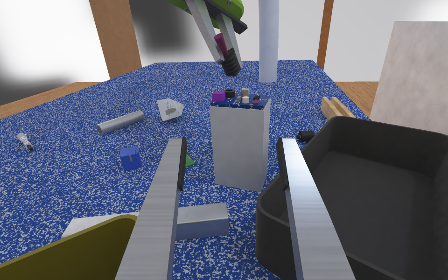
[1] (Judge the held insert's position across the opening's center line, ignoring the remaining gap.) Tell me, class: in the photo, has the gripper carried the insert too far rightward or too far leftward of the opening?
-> It has carried it too far rightward.
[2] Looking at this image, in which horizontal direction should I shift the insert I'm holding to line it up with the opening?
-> To the left.
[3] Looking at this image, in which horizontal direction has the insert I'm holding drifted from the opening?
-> To the right.
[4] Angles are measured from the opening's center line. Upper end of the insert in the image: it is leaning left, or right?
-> left
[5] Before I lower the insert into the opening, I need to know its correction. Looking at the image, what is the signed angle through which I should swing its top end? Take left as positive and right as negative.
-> -18.3°
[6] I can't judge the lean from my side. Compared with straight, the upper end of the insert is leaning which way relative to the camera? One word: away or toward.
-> toward
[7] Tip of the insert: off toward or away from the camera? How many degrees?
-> Away, 24.4°
